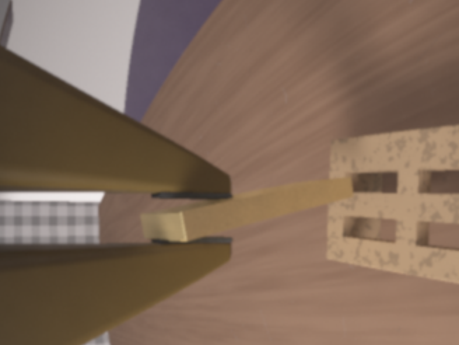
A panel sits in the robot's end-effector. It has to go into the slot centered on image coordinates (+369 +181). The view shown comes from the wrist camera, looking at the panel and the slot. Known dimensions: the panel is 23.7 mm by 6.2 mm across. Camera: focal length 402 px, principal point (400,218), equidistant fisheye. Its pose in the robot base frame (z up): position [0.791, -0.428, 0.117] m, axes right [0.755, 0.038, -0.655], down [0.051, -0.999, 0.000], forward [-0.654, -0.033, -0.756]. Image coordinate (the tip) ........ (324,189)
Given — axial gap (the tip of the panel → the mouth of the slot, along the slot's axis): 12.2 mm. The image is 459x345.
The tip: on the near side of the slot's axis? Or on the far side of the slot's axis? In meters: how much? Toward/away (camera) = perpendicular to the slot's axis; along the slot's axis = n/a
0.0084 m to the far side

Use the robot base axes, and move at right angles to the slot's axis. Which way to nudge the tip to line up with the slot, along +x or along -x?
+x

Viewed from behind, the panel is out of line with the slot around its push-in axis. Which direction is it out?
Counterclockwise

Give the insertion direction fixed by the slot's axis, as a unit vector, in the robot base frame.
[0.00, 0.00, -1.00]

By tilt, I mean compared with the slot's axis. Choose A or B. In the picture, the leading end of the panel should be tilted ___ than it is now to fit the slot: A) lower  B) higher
A

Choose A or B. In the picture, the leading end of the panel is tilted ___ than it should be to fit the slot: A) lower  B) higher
B

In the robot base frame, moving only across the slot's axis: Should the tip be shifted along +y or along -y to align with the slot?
+y

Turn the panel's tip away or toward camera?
toward

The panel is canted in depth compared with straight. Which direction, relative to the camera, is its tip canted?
Away from the camera

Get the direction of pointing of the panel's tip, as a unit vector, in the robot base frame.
[-0.18, 0.19, -0.97]
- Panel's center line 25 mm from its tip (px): (266,201)
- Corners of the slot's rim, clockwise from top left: (345,171), (398,169), (397,193), (344,192)
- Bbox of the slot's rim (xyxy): [344, 169, 398, 193]
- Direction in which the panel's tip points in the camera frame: [0.51, -0.19, 0.84]
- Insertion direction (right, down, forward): [0.66, 0.00, 0.76]
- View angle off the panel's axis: 42.2 deg
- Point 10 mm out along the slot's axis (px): (346,179)
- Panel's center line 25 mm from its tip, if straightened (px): (256,185)
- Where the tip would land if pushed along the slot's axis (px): (351,190)
